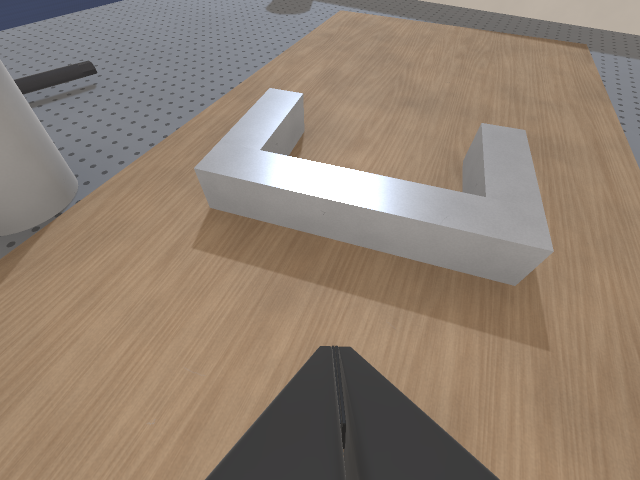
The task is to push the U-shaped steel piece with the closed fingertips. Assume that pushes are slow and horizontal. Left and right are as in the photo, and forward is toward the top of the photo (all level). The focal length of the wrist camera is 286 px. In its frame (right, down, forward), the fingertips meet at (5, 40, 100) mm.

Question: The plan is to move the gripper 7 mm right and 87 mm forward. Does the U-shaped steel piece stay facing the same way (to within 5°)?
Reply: No.

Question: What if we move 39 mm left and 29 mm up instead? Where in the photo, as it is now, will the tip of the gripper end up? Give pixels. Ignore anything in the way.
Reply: (195, 322)
